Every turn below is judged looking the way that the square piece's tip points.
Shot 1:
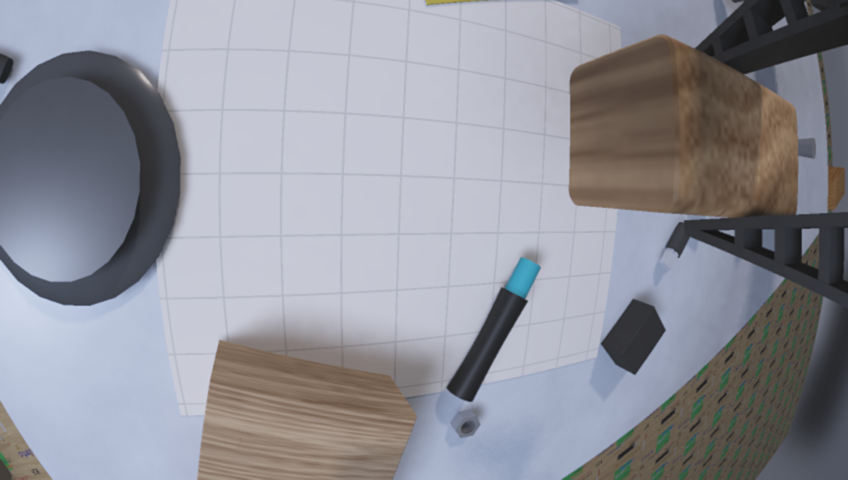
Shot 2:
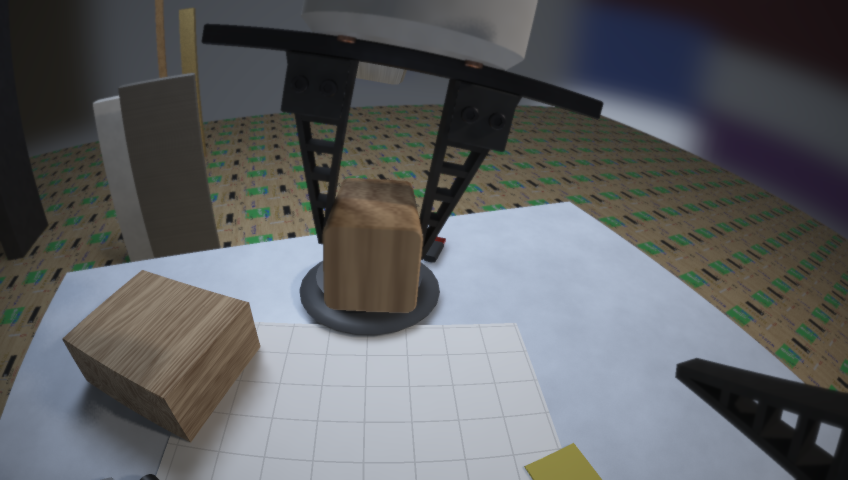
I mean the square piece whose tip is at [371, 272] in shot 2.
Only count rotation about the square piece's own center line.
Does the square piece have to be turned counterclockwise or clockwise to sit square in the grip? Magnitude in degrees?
counterclockwise, 6.8°
